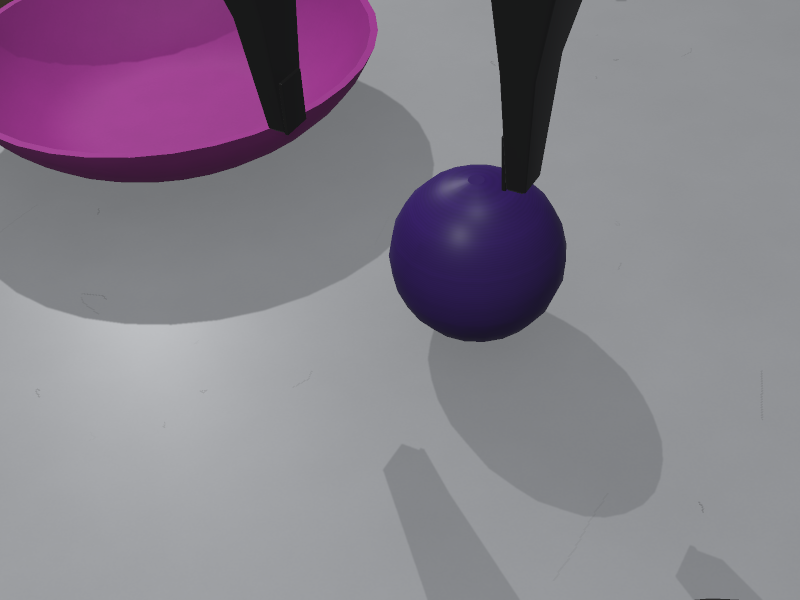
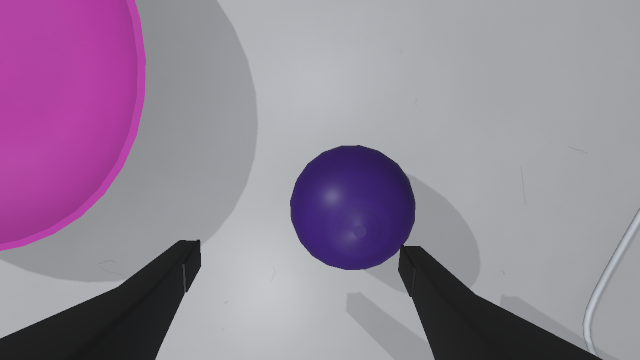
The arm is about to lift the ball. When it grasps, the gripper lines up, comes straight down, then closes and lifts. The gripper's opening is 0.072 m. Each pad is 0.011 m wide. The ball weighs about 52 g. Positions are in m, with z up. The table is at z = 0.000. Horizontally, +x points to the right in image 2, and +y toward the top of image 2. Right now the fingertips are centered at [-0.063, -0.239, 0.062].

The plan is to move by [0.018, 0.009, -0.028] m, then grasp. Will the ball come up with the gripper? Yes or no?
Yes

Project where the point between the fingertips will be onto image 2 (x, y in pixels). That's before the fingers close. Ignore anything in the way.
[344, 204]
